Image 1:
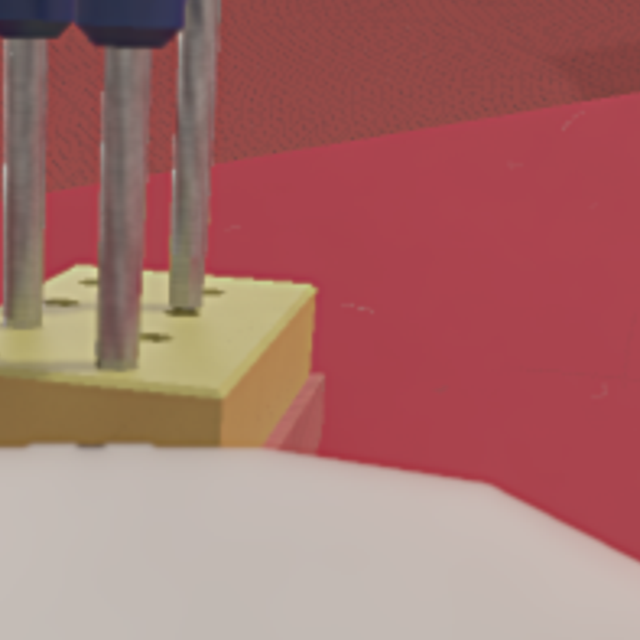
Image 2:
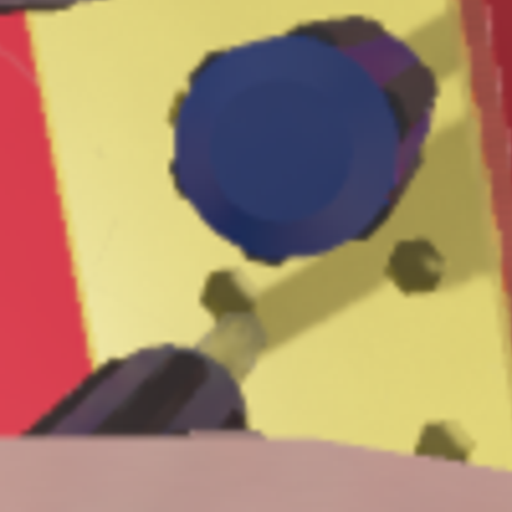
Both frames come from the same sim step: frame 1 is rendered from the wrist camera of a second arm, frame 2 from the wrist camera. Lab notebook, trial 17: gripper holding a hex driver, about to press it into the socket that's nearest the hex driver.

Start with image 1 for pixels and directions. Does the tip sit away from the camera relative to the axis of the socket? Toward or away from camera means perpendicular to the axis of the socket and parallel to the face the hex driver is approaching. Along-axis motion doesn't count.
yes
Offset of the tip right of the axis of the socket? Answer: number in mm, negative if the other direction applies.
+0.5
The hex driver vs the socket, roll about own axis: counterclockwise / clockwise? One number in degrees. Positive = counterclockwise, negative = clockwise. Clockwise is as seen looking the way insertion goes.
-11
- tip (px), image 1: (185, 306)
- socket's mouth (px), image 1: (182, 313)
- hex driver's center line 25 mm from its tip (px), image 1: (192, 169)
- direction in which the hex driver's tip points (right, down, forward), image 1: [-0.03, 0.94, 0.34]
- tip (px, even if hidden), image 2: (241, 336)
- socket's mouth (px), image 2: (229, 295)
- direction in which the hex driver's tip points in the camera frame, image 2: [0.20, -0.24, 0.95]
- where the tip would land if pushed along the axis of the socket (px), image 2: (241, 336)
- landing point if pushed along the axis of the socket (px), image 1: (185, 307)
